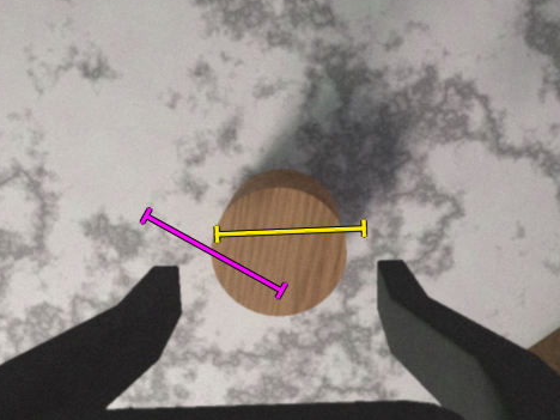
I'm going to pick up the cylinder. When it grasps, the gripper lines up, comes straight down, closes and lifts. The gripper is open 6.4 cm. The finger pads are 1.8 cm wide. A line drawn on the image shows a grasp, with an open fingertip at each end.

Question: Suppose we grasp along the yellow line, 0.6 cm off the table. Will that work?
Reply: Yes.
